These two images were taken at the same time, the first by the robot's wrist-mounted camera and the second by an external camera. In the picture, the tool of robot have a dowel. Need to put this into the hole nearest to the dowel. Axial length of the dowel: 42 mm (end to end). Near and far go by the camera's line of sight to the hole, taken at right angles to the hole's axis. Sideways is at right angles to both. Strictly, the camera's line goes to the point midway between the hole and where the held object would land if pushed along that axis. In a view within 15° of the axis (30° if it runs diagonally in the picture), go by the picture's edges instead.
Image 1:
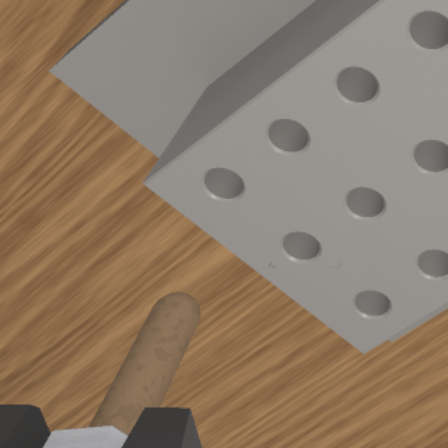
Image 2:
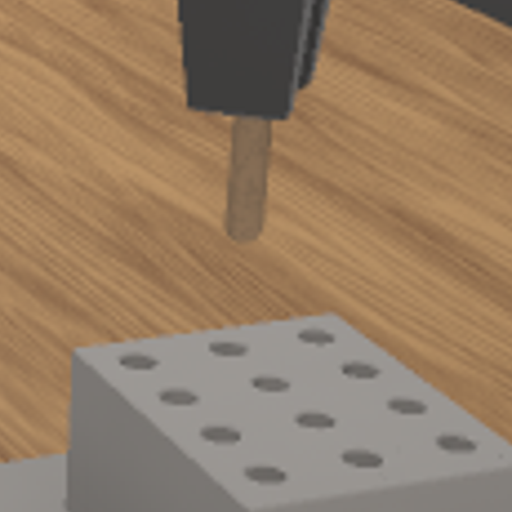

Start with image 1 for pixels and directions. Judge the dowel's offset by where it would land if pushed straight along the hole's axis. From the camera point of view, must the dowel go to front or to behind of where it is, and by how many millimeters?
To front, 4.1 mm

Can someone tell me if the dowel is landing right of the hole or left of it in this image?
It's landing left of it.

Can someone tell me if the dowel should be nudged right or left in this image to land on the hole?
It should be nudged right.

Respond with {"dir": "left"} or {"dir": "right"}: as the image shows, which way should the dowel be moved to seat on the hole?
{"dir": "right"}
